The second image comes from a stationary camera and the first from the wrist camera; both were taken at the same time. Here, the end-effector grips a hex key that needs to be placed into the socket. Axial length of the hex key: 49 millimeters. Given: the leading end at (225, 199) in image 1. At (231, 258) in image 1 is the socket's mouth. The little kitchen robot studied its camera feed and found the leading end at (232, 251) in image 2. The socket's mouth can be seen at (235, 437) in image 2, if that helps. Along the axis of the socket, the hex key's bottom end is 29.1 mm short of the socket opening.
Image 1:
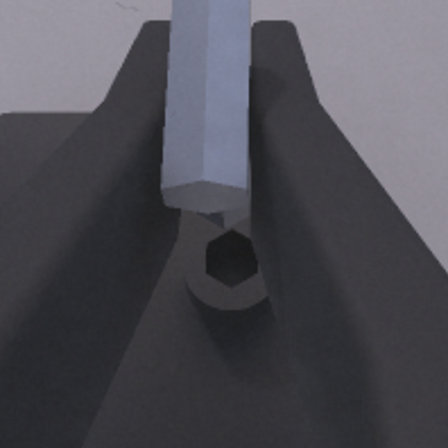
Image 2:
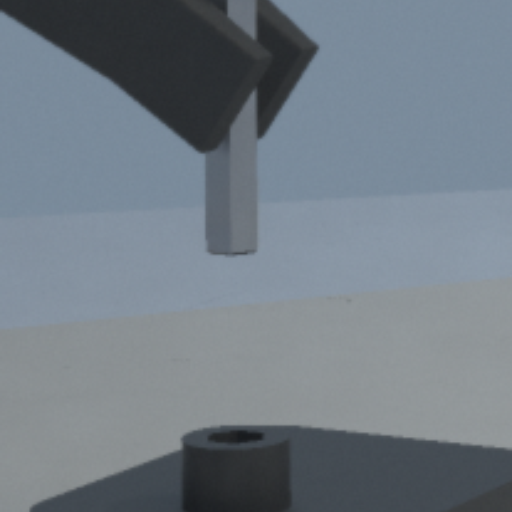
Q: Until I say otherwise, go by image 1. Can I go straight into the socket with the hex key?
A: Yes. It's lined up and straight, so slide it straight in.
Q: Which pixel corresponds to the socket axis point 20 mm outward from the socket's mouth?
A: (228, 219)
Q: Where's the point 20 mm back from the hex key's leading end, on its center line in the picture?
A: (220, 143)
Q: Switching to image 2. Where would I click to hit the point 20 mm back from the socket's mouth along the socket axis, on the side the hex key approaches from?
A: (233, 309)
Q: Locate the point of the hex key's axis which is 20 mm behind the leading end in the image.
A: (230, 122)
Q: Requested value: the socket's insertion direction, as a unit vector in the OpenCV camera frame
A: [0.00, 0.99, 0.11]
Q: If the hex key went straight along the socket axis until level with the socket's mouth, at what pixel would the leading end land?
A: (235, 436)
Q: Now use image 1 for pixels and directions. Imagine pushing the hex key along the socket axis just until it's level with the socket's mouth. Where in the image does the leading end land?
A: (231, 258)
